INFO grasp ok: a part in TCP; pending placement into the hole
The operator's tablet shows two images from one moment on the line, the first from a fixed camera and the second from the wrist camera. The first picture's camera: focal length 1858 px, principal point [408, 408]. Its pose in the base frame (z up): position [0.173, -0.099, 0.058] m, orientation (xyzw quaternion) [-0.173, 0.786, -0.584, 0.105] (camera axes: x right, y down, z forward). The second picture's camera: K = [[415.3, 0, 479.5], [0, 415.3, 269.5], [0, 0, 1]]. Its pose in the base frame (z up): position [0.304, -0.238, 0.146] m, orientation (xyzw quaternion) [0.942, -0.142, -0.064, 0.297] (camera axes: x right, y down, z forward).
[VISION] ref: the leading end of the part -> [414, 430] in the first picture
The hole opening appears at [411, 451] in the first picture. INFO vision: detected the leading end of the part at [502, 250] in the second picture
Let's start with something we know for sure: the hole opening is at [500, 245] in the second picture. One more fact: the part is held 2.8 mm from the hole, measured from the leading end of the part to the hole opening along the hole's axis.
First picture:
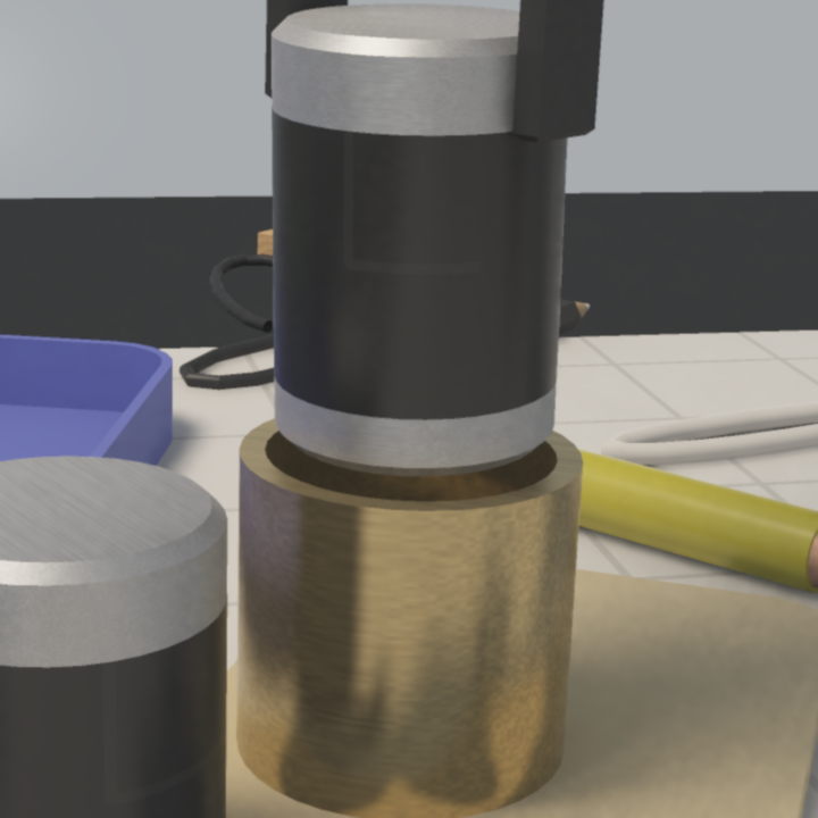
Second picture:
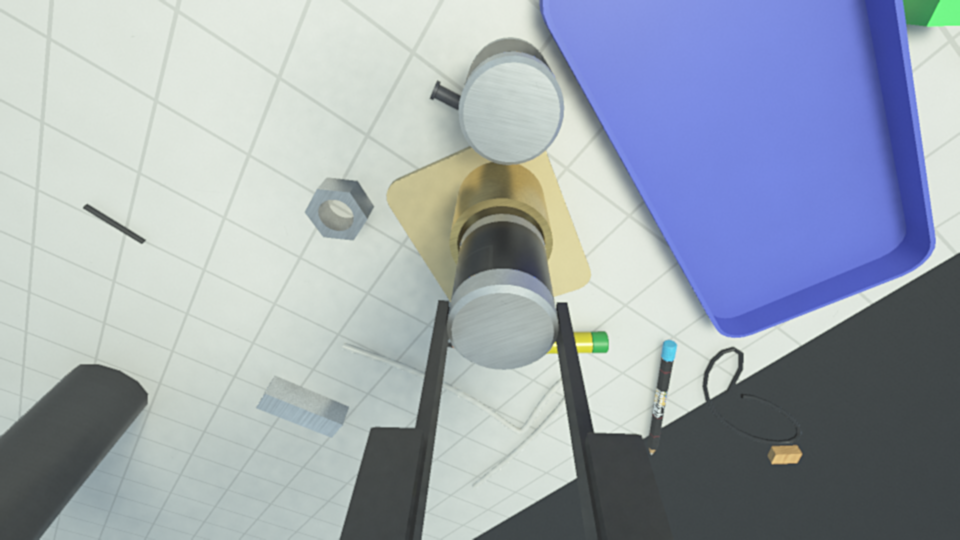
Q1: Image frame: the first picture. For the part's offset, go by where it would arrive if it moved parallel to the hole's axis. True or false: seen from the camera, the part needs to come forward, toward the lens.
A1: True

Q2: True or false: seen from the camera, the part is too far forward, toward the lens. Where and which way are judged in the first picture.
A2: False

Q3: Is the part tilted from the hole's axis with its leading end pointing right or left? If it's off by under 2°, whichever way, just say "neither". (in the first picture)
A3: neither

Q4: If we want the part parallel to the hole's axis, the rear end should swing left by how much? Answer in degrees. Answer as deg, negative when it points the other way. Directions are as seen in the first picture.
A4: -1

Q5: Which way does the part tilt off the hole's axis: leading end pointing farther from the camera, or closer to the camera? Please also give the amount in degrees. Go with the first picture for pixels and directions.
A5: Farther, 2°

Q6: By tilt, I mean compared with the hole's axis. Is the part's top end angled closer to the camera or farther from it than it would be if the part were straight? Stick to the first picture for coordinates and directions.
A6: It's angled closer to the camera.

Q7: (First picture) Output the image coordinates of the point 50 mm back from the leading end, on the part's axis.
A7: [420, 100]

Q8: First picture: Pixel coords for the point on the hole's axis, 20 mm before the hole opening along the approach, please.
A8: [416, 322]

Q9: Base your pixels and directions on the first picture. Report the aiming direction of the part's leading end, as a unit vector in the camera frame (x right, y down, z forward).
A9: [-0.02, 0.94, 0.33]

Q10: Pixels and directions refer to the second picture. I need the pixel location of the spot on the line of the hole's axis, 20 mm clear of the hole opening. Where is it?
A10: [501, 268]

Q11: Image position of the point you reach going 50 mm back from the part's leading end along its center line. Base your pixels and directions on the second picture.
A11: [502, 314]

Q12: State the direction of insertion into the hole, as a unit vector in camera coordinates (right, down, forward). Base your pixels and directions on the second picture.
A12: [0.04, -0.58, 0.82]

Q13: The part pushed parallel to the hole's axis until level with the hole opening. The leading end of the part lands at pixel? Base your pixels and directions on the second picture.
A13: [502, 247]

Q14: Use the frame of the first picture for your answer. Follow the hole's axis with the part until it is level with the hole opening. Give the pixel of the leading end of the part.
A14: [413, 448]

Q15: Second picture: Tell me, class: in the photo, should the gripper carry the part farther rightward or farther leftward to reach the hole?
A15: It should carry it farther leftward.
